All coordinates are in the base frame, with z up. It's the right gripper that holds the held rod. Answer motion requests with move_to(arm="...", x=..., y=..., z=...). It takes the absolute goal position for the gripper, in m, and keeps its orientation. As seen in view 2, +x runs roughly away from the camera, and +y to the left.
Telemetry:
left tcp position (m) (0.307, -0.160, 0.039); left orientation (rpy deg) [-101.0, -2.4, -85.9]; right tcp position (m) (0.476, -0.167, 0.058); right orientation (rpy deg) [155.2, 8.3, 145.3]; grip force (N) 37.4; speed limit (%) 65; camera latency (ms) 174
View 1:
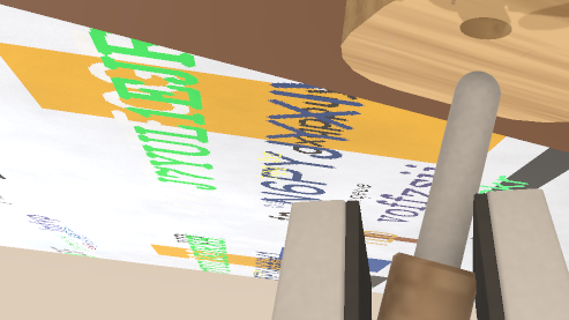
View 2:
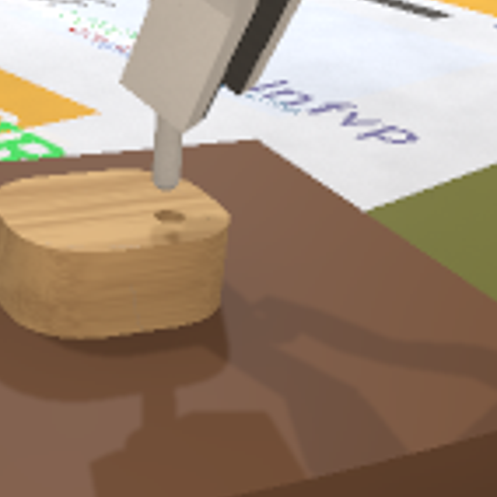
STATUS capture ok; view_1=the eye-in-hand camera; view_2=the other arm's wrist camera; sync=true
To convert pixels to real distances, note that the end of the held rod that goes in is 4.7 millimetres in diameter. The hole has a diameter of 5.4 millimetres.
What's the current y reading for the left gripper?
-0.160
